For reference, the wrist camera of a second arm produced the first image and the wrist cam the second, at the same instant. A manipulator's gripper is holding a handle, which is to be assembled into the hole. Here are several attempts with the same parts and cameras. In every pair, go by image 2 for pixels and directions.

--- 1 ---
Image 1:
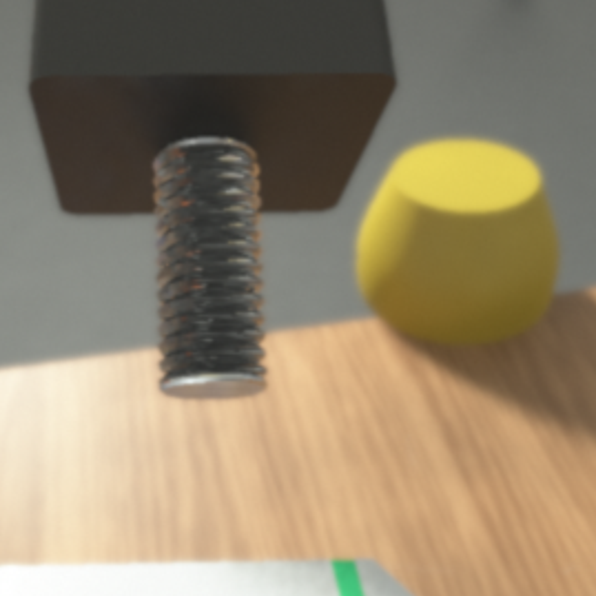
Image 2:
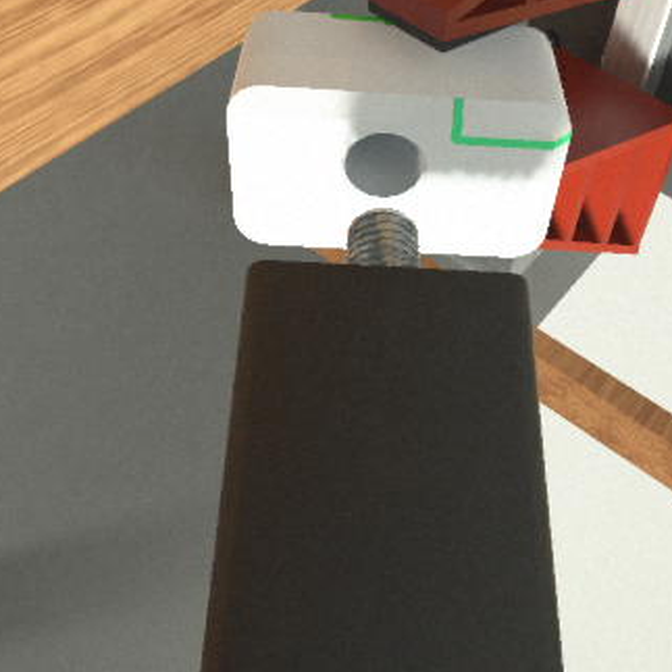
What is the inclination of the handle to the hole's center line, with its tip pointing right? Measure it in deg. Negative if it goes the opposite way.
0.0
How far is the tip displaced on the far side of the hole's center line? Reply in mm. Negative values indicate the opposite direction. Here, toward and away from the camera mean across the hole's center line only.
0.0
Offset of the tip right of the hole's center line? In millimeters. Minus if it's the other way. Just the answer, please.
0.0
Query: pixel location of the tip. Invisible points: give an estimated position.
(382, 233)
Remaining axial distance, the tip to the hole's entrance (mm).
11.7 mm

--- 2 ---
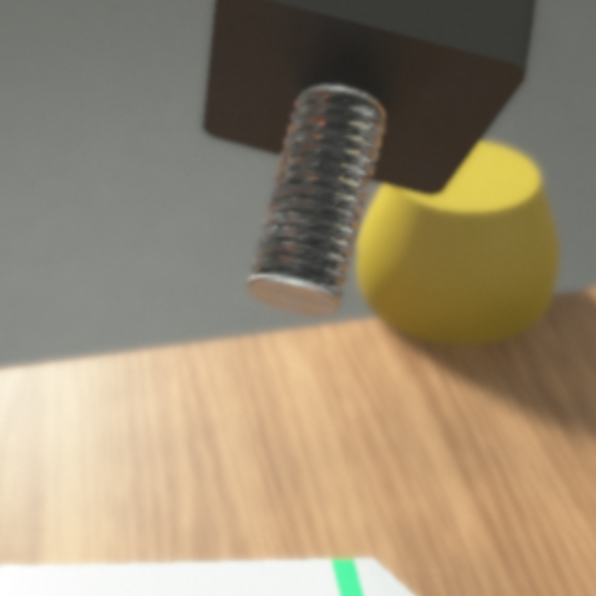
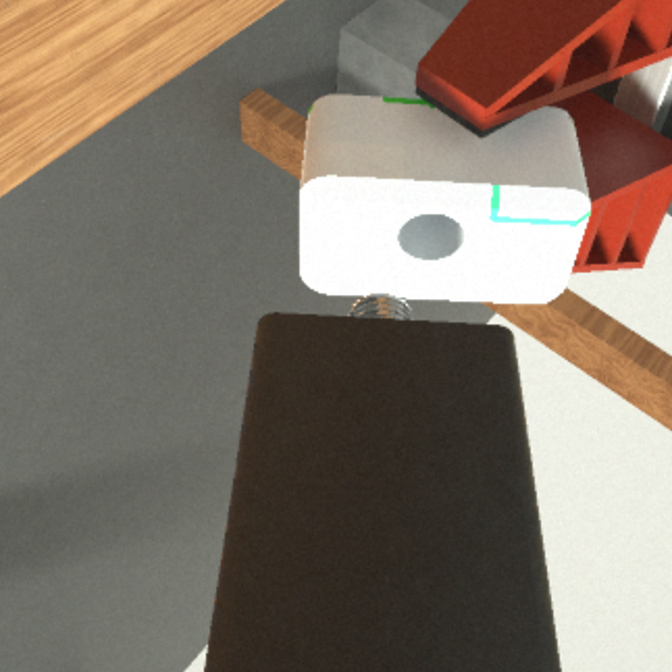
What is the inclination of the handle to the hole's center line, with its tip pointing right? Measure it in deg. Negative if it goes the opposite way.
-0.8
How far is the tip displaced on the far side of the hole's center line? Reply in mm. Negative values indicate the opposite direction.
-7.6
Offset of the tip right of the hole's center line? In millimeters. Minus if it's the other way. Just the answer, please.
-6.5
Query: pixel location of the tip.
(380, 319)
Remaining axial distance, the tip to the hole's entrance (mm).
20.4 mm
